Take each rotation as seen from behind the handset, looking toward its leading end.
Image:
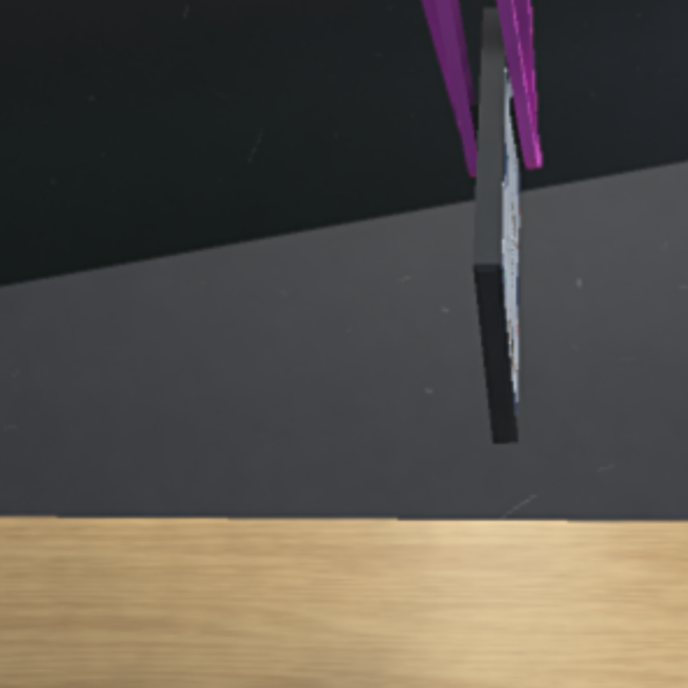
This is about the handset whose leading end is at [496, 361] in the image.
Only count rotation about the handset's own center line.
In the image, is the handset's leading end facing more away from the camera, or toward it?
Toward
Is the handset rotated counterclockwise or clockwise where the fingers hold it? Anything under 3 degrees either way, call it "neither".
Counterclockwise
